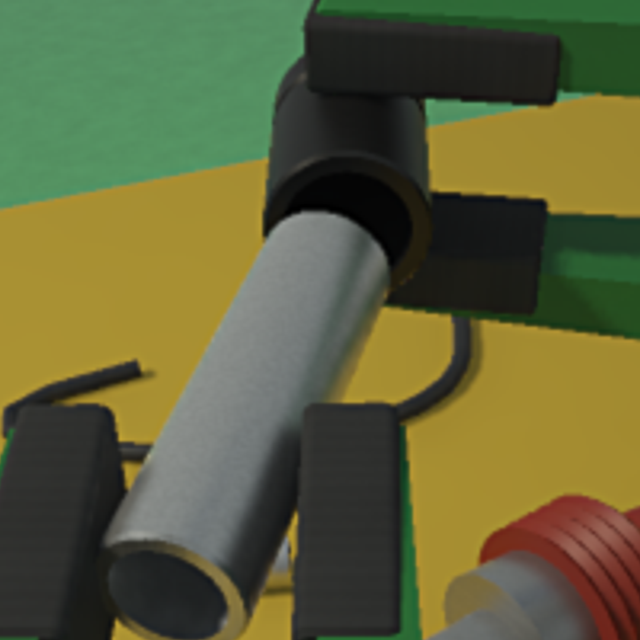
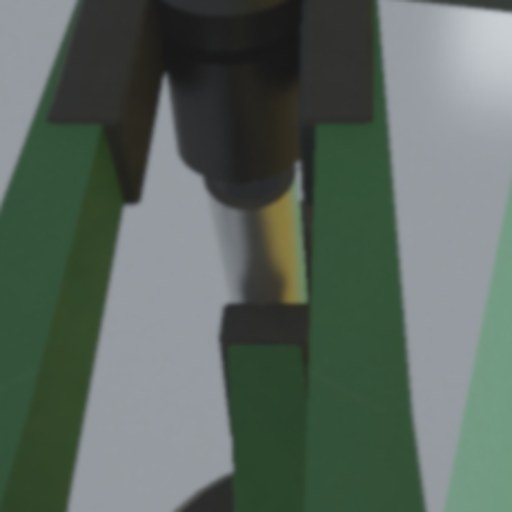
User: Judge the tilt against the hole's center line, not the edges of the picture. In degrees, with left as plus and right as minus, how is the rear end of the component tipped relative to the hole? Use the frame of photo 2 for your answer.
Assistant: -2.1°
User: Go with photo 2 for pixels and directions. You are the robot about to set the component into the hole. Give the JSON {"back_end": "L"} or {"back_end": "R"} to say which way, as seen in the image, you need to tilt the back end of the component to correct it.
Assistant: {"back_end": "L"}
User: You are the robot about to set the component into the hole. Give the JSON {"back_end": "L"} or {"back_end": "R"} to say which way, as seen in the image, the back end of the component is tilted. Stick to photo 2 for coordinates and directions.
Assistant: {"back_end": "R"}
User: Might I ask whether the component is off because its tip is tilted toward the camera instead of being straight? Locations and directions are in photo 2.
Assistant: Yes
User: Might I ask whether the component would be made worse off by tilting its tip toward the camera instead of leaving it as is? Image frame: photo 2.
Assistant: Yes
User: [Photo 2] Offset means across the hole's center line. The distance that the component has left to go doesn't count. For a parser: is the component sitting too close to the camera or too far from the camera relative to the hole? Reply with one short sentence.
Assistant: It is too far from the camera.
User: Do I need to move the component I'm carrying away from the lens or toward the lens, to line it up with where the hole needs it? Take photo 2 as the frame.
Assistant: I need to move it toward the lens.
